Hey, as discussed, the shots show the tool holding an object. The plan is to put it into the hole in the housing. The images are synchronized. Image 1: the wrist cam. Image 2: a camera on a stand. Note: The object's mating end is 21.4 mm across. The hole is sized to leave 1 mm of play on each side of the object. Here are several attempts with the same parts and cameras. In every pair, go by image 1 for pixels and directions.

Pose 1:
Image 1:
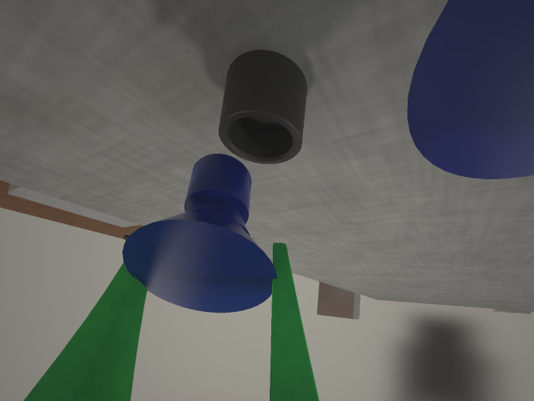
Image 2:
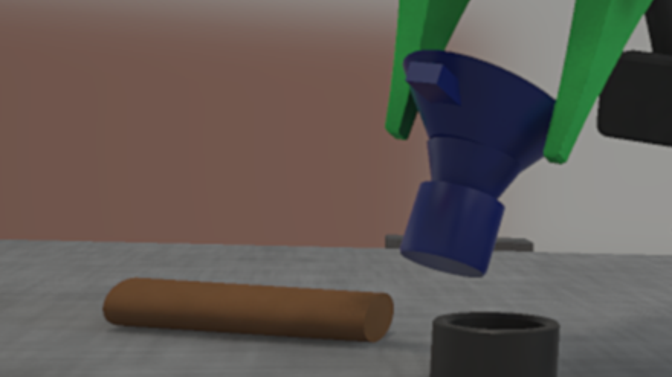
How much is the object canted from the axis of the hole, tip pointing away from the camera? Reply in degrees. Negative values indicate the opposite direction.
21.0
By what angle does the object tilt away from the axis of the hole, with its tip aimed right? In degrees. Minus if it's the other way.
-0.9
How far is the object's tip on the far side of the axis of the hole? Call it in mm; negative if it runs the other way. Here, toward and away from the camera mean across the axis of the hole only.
6.9
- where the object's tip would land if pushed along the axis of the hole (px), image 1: (227, 145)

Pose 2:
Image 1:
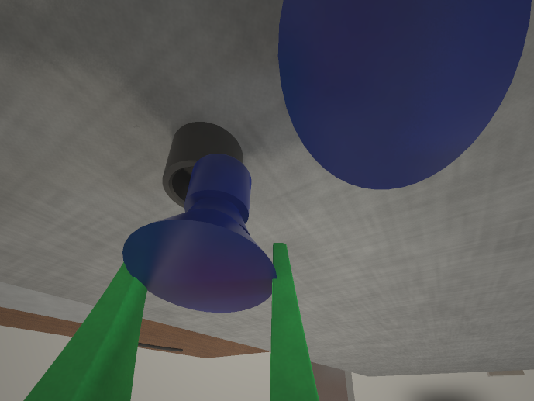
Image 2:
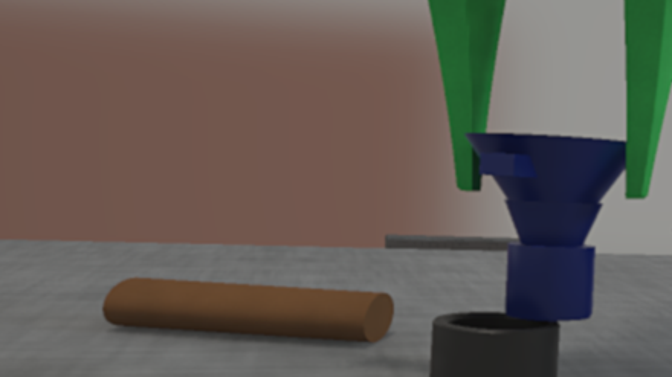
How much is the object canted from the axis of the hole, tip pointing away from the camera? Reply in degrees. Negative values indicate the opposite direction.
1.3
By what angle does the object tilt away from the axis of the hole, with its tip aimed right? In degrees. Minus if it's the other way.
1.3
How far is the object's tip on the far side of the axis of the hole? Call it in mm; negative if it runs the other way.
-11.3
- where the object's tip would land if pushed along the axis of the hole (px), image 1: (223, 175)

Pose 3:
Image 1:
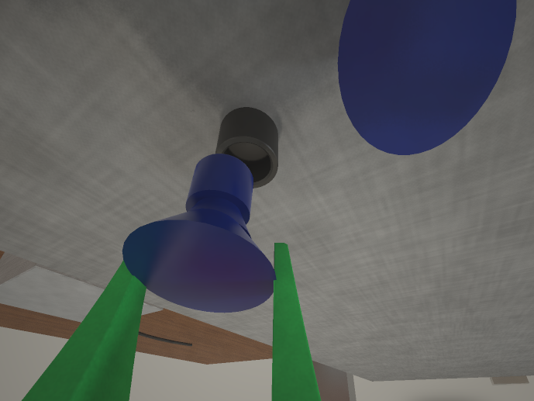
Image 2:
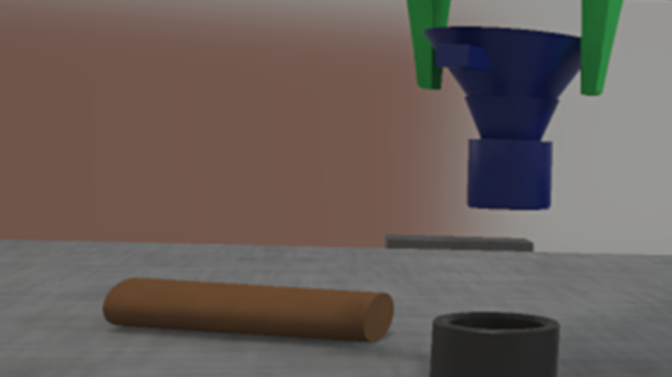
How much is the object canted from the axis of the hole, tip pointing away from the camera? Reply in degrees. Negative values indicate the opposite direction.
-0.3
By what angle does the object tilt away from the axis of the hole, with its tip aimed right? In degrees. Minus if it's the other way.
1.2
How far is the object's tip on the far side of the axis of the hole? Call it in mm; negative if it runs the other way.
-15.1
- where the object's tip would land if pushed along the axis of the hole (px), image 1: (231, 133)

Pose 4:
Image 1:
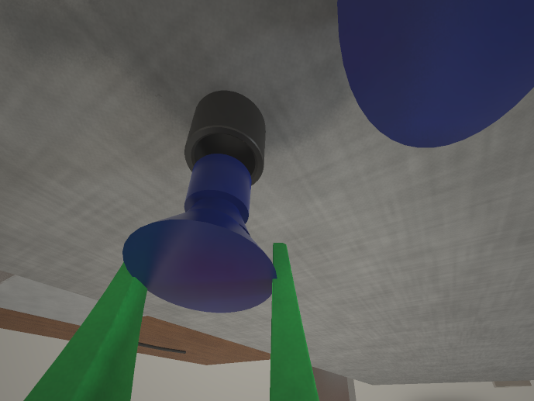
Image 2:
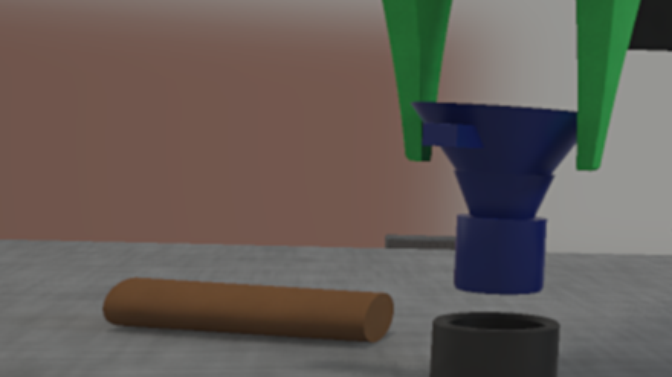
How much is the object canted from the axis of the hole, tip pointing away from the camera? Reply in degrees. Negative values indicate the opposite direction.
0.0
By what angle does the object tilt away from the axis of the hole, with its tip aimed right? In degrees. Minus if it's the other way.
0.0
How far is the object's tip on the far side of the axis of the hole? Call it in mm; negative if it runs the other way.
0.0
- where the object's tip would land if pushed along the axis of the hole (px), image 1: (225, 163)

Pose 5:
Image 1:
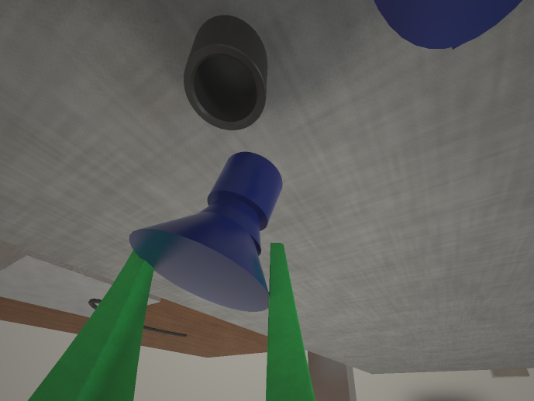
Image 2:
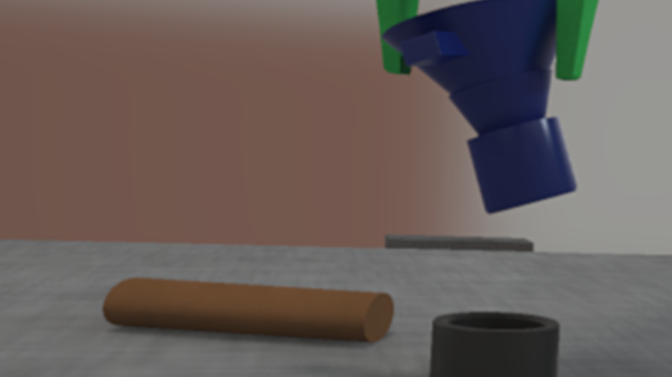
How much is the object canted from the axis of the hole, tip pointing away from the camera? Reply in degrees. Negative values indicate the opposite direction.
-7.9
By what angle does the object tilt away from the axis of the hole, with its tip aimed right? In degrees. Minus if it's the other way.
16.3
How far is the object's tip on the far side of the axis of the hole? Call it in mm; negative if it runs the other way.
9.0
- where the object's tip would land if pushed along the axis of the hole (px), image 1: (258, 124)

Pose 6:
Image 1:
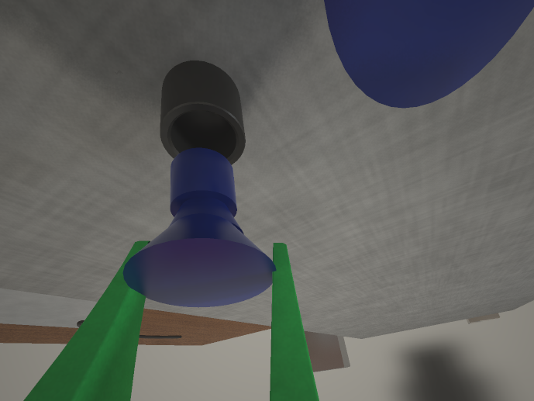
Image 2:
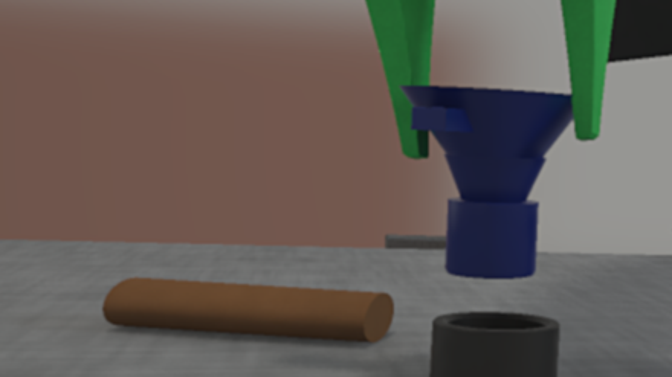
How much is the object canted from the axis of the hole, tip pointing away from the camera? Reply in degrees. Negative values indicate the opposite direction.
-1.1
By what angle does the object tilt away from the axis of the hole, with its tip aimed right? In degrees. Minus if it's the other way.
-0.2
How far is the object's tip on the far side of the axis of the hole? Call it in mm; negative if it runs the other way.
2.2
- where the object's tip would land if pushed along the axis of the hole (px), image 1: (201, 146)
